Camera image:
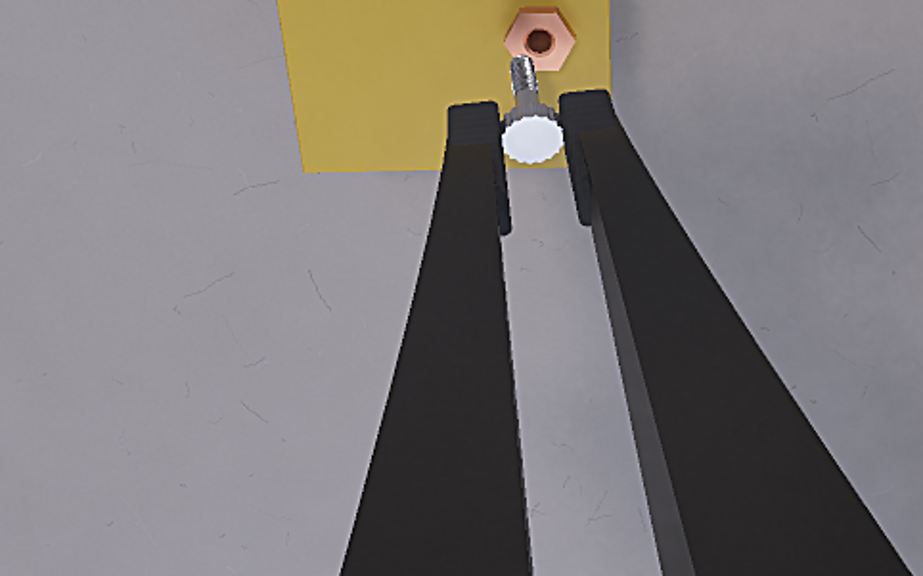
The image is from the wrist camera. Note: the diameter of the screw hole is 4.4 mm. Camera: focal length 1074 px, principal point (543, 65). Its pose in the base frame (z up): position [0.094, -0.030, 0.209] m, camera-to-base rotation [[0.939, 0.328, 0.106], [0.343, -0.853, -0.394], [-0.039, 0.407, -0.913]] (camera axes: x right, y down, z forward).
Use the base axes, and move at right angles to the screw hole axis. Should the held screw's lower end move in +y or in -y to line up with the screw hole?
+y
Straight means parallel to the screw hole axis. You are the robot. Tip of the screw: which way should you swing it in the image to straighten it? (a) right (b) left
a
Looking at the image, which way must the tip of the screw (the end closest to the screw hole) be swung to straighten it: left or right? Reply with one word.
right
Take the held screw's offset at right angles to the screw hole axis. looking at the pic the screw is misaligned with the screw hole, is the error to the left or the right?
to the left
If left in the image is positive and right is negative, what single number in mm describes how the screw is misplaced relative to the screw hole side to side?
+2 mm
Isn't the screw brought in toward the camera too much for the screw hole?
No
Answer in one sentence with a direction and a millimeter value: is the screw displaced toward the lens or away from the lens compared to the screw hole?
It is displaced 1 mm away from the lens.
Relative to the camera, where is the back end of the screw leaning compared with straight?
Away from the camera
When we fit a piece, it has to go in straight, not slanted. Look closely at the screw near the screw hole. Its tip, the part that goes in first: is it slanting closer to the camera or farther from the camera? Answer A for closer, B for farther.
A
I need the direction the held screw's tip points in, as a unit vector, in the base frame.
[-0.22, 0.18, -0.96]
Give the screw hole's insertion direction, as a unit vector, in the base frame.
[0.00, 0.00, -1.00]
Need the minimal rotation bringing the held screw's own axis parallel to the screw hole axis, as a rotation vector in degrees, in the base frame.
[-11, -13, 0]
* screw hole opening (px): (539, 42)
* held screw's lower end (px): (521, 63)
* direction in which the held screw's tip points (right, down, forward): [-0.10, -0.62, 0.78]
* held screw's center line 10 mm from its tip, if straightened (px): (518, 89)
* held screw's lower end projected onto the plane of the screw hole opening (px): (523, 48)
